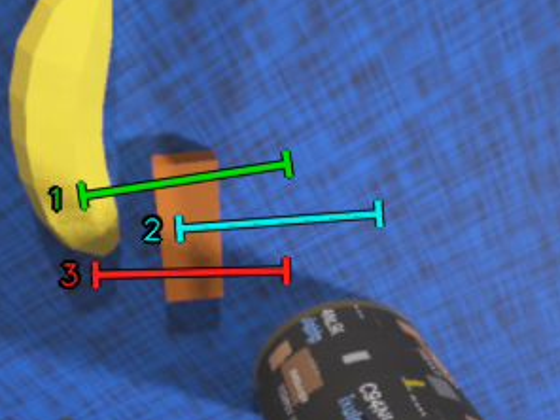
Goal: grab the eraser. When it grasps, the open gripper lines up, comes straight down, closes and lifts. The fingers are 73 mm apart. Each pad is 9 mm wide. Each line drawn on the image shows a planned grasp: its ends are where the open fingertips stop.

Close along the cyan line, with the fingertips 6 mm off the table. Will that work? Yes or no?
No
